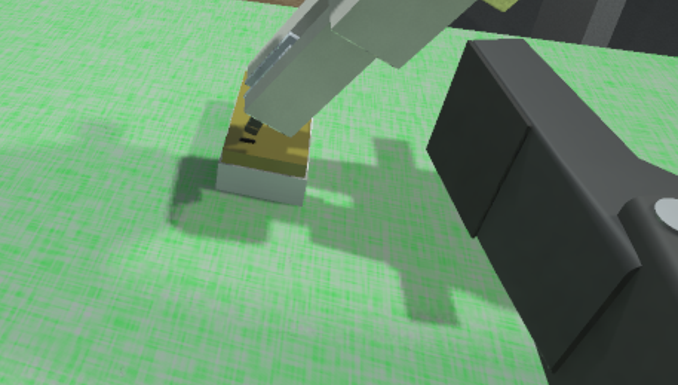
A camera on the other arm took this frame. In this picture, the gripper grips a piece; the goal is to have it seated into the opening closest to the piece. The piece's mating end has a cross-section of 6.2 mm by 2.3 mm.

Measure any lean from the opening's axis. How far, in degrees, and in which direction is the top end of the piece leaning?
15.3° to the right

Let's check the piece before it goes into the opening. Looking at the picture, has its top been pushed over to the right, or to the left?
Right

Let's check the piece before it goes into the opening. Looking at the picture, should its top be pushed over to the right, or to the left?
Left
